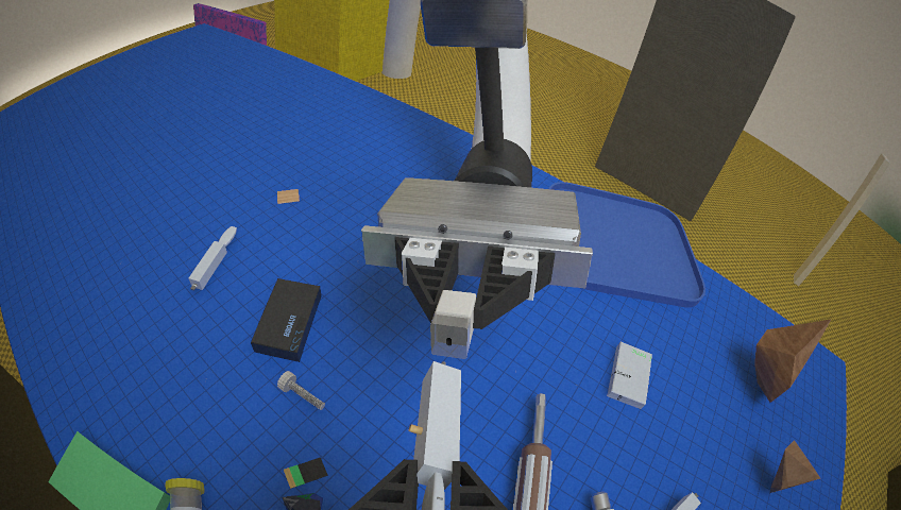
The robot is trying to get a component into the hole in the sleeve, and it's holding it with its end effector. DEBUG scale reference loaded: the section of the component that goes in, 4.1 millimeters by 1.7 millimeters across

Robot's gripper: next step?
Tilt the component's back end 8° to the left and 6° further from the camera, pivoting on its tip. Twist it 22° anticlockwise, as seen from its back end. Move the component 1.7 mm nearer to the camera. Then push it straight in.
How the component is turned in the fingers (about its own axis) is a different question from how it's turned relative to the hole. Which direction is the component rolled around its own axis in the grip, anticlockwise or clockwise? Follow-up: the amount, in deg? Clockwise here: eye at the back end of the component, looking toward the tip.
Hard to tell from this view: somewhere between 28° clockwise and 6° anticlockwise. I'd look again from closer, or from another side.
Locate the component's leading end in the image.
(442, 365)
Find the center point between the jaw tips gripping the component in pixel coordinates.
(435, 470)
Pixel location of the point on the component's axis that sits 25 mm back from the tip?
(439, 413)
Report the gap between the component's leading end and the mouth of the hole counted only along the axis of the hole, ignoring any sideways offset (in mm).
11.7
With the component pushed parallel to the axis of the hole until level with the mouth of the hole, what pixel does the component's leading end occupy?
(448, 344)
